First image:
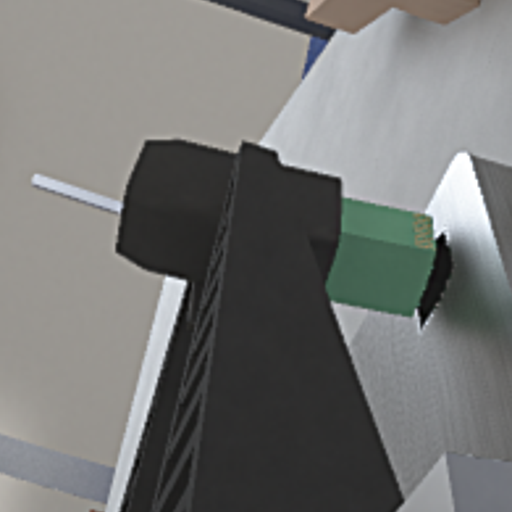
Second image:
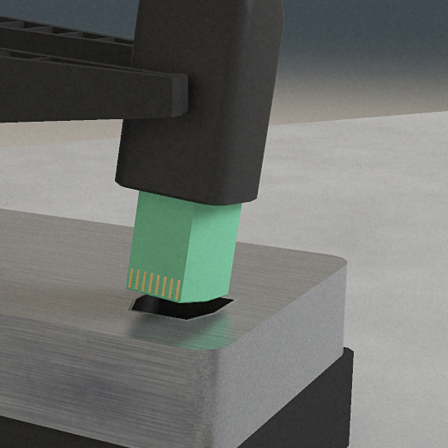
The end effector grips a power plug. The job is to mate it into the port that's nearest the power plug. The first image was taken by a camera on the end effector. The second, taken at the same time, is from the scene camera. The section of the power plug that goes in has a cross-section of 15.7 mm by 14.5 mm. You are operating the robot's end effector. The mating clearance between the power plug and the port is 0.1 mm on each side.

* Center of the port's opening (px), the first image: (432, 275)
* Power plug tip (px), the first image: (422, 262)
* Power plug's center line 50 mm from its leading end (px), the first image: (161, 203)
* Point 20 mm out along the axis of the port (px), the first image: (334, 250)
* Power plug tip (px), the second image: (171, 290)
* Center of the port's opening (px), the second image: (178, 303)
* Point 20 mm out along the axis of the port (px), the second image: (179, 196)
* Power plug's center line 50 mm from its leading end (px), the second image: (212, 10)
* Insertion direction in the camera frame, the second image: [0.00, 0.97, 0.25]
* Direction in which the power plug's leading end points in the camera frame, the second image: [-0.14, 0.98, 0.17]
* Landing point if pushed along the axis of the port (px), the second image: (171, 307)
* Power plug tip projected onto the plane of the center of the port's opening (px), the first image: (437, 266)
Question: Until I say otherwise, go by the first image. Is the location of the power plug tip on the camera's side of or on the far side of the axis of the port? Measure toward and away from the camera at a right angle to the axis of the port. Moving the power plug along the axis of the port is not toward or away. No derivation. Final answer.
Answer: Camera's side
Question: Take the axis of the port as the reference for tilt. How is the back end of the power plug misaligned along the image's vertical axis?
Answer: Tilted down
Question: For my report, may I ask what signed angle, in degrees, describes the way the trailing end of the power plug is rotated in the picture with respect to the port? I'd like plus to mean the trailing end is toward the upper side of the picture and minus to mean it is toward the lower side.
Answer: -3°
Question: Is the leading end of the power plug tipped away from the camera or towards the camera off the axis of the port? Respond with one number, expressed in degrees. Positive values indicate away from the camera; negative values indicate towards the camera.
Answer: -8
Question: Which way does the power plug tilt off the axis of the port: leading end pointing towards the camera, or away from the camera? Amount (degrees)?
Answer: Towards, 8°
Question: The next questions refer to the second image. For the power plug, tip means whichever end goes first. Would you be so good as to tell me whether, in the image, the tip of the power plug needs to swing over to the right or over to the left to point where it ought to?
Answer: It needs to swing 8° over to the right.
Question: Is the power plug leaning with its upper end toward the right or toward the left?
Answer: Its upper end is leaning toward the right.
